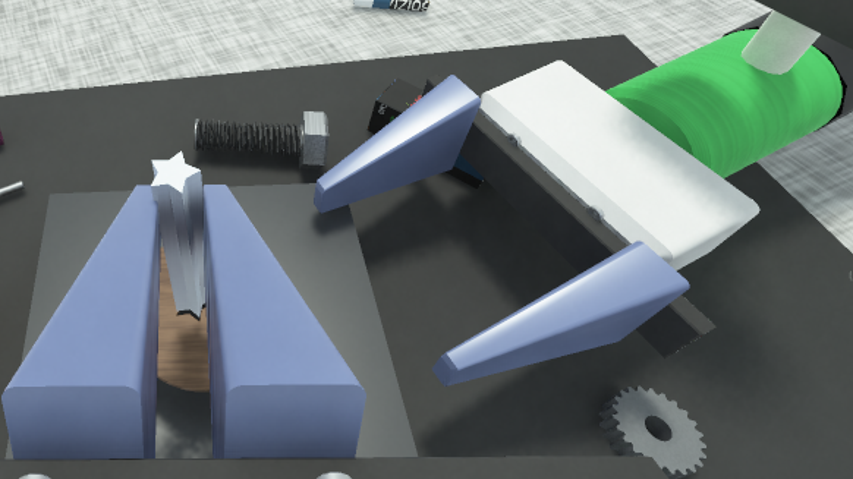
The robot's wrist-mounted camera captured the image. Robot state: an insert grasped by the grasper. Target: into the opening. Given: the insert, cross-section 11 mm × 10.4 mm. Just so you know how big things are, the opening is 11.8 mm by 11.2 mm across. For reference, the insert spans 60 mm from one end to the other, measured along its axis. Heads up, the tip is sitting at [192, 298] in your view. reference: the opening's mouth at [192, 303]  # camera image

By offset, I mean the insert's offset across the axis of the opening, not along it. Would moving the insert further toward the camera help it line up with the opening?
No

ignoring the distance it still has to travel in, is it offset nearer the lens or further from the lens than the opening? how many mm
nearer the lens, 6.6 mm

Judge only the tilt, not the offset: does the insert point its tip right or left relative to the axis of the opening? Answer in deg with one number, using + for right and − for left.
3

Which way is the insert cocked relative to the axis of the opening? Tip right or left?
Right

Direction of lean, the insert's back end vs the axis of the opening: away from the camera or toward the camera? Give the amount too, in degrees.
Toward, 1°

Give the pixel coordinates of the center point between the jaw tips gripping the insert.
[181, 211]

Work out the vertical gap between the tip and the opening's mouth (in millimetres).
16.9 mm

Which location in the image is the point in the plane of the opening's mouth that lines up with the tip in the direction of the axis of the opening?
[194, 324]

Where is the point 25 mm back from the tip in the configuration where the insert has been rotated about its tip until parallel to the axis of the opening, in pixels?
[190, 253]
